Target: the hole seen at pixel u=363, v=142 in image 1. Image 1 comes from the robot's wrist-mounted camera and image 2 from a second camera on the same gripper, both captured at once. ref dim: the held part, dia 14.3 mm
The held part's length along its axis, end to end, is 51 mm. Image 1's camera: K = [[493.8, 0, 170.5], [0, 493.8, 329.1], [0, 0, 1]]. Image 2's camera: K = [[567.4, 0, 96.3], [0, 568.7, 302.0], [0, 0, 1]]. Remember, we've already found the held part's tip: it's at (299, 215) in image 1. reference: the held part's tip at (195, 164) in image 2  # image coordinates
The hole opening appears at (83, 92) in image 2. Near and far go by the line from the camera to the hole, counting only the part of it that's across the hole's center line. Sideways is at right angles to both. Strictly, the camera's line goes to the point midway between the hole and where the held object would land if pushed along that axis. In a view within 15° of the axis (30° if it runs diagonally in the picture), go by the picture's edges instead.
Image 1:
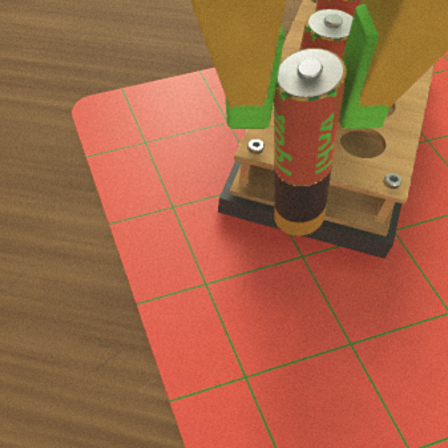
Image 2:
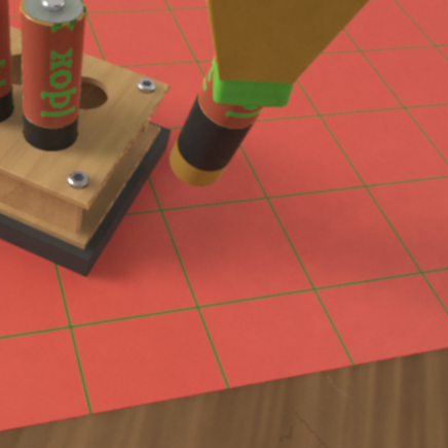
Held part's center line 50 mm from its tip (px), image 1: (309, 72)
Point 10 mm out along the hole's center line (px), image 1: (373, 116)
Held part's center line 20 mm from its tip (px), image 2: (224, 111)
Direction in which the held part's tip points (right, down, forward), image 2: [-0.16, 0.37, 0.91]
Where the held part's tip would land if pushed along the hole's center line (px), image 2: (194, 168)
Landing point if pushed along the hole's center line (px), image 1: (298, 218)
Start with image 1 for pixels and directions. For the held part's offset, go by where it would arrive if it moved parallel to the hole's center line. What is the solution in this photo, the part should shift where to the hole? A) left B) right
B
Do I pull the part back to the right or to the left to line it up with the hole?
right
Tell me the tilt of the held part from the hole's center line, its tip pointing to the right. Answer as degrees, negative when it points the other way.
7.4
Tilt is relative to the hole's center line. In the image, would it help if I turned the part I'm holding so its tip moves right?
No
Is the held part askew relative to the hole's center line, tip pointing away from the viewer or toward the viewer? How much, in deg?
Away, 9.2°
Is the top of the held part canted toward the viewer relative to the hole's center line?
Yes
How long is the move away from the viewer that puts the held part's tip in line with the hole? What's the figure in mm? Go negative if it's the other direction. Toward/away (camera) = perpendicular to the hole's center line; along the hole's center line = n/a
39.1
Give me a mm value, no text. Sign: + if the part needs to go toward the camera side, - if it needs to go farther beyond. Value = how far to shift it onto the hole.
-39.1
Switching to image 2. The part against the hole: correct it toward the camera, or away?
away
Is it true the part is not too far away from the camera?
Yes
